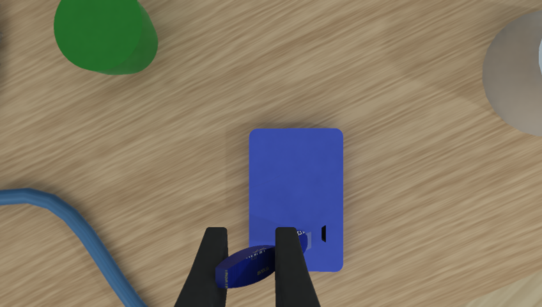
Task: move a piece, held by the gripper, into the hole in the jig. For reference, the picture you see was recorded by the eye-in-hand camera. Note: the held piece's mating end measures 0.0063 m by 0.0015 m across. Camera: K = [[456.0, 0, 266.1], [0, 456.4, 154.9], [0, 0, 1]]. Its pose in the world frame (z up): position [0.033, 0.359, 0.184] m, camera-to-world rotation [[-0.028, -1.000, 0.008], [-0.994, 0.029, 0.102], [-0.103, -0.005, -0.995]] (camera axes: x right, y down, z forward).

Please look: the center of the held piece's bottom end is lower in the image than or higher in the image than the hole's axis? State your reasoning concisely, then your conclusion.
Tip at (309, 239), hole at (323, 233)
Gap along the axis ≈ 1.5 mm
Pushed straight in, it lands at (309, 238)
Its miss has a component of 5.4 px down in the image
Scale that way ≈ 2.59 px/mm
Offset = 5.4 / 2.59 = 2.1 mm
So: Lower
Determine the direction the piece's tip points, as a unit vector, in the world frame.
[-0.03, -0.30, -0.95]
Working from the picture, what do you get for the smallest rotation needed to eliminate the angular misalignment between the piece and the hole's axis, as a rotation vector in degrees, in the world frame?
[18, -2, 0]
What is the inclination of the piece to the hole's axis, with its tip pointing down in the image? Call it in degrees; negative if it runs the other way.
2
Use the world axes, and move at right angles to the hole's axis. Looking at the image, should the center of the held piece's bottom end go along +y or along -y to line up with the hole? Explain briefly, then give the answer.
Move right ≈ 5.5 mm, along [-0.03, -1.00, 0.00]
Move down in the image ≈ -2.1 mm, along [-1.00, 0.03, 0.00]
y: 5.5 × -1.0 + -2.1 × 0.03 = -5.6 mm
So: -y
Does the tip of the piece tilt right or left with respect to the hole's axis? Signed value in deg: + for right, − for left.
18
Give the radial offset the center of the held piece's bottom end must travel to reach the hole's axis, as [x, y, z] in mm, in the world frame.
[1.9, -5.5, 0.0]
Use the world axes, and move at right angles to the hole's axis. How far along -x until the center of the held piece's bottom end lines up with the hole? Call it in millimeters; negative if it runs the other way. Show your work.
Move right ≈ 5.5 mm, along [-0.03, -1.00, 0.00]
Move down in the image ≈ -2.1 mm, along [-1.00, 0.03, 0.00]
x: 5.5 × -0.03 + -2.1 × -1.0 = 1.9 mm
So: -1.9
